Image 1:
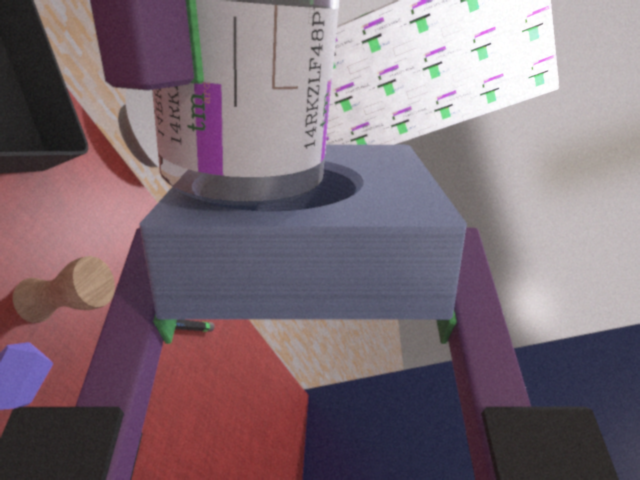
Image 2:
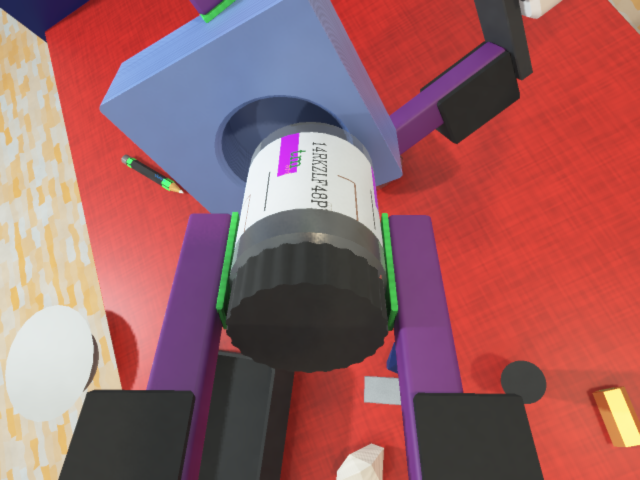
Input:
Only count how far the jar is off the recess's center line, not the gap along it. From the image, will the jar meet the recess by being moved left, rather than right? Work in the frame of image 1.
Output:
No

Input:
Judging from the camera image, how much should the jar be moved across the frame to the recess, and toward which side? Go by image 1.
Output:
9.3 mm toward the right

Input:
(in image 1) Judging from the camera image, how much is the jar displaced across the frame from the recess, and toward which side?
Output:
9.3 mm toward the left

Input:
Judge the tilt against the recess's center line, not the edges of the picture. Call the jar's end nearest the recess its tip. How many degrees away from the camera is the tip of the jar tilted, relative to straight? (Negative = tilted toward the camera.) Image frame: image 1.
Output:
3°

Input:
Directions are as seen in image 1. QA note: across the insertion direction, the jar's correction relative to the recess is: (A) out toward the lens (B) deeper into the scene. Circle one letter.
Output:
B

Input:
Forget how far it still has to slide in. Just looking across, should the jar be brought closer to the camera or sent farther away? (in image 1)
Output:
farther away

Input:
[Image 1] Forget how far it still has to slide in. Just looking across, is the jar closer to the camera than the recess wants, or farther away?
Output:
closer

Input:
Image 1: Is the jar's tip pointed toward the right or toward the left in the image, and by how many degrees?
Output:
Toward the left, 4°

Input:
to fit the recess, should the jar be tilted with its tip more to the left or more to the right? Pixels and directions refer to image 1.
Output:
right
